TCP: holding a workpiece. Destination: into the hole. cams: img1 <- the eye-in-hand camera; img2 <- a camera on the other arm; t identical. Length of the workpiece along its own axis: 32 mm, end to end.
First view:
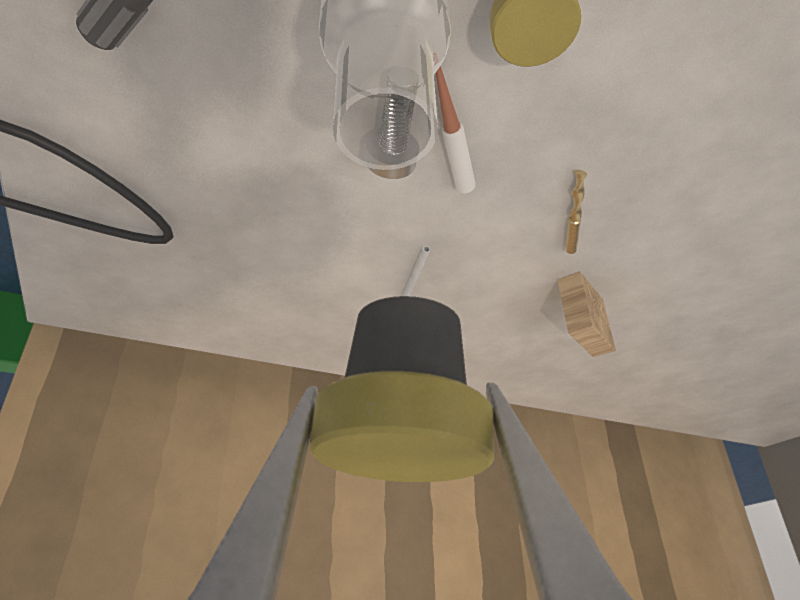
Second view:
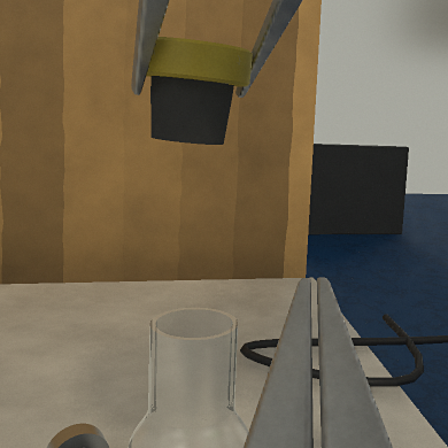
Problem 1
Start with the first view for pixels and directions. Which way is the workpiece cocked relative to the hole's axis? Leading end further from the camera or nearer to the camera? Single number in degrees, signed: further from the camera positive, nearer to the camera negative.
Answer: -1

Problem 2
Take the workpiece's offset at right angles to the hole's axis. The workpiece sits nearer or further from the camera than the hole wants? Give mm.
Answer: Nearer, 0.8 mm.

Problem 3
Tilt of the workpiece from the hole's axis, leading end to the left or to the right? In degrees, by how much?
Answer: Right, 4°

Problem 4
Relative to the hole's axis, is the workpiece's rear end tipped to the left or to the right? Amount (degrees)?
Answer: Left, 4°

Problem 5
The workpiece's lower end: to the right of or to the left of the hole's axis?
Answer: Right

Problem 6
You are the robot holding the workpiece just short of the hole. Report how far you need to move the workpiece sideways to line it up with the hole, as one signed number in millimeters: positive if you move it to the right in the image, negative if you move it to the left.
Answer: -5.2 mm
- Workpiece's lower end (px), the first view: (408, 323)
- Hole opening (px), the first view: (385, 131)
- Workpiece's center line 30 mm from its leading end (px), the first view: (401, 451)
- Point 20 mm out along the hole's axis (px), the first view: (385, 181)
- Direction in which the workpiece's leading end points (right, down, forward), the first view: [0.06, -0.85, 0.52]
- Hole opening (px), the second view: (194, 322)
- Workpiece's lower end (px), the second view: (187, 140)
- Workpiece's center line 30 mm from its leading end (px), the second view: (195, 50)
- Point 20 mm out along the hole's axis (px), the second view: (196, 268)
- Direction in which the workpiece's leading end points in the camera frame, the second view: [-0.11, 0.99, 0.10]
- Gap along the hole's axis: 65.6 mm
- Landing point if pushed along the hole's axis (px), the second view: (182, 326)
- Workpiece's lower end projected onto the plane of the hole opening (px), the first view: (402, 129)

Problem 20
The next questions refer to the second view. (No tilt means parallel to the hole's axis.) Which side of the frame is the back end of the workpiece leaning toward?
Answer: Right
